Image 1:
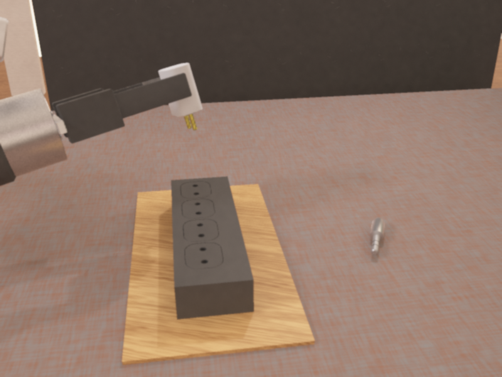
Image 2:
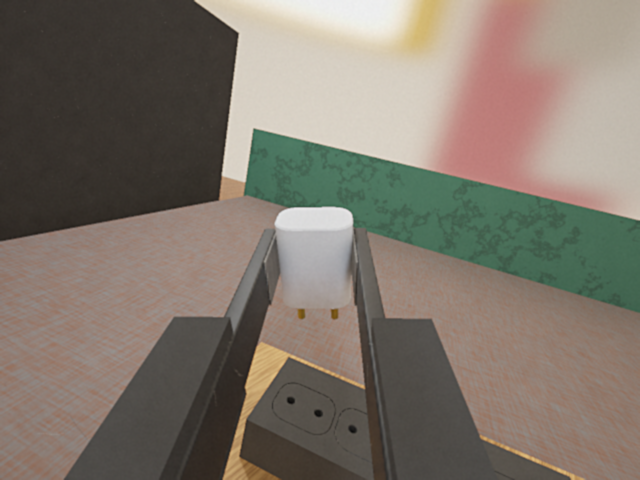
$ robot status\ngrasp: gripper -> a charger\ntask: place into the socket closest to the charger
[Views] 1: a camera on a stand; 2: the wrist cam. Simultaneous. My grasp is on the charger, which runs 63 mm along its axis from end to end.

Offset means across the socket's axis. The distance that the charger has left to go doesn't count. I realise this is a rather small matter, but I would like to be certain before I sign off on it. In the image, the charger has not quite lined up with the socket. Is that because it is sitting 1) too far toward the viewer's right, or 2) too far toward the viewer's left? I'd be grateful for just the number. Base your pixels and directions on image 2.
2
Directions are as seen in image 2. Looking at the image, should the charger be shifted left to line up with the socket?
No
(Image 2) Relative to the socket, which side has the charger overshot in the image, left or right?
Left
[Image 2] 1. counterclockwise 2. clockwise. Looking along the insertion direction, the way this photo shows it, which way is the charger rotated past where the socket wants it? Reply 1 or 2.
1
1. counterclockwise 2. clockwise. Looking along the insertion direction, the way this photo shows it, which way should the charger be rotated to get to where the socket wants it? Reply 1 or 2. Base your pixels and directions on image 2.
2
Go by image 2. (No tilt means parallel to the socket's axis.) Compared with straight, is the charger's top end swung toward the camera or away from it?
The top end is swung toward the camera.
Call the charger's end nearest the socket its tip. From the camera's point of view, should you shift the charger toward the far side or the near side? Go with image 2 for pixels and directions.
The near side
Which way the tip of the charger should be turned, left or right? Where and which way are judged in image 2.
It should be turned to the left.
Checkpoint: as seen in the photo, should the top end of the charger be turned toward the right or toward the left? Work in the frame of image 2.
right
